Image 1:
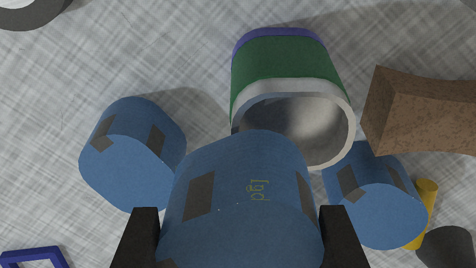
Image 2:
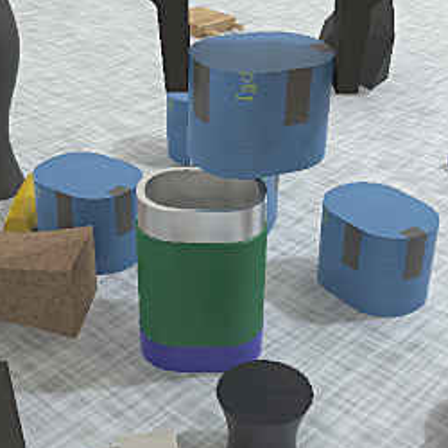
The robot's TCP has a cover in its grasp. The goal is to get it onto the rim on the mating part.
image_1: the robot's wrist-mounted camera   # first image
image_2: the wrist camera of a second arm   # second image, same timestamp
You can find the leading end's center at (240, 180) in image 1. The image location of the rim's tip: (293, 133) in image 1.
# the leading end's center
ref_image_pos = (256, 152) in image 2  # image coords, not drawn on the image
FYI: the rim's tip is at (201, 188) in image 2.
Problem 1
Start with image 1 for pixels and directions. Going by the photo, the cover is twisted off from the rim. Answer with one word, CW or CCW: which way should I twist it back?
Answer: CW
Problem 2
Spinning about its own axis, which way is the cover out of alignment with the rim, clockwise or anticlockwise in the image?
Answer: It's out anticlockwise.
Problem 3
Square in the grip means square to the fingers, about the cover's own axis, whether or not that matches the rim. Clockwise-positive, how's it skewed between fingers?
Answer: -25.2°
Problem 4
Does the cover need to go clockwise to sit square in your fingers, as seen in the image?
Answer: Yes
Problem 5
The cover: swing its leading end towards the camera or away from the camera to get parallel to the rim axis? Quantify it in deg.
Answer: 1.2° towards
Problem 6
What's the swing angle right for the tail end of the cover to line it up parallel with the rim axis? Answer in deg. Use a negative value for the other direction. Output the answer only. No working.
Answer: 0.7
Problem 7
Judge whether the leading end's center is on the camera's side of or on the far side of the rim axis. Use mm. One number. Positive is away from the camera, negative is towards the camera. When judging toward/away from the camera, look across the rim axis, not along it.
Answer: 12.5
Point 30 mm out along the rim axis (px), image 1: (305, 192)
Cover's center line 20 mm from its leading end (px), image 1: (239, 221)
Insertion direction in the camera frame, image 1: [0.00, -0.53, 0.85]
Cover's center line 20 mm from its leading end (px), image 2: (259, 94)
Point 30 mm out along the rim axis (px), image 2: (202, 98)
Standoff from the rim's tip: 6.3 mm
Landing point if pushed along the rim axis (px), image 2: (255, 169)
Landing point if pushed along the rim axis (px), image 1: (240, 168)
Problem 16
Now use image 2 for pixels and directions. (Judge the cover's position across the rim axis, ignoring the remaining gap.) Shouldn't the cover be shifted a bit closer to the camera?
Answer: Yes
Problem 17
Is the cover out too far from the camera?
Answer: Yes
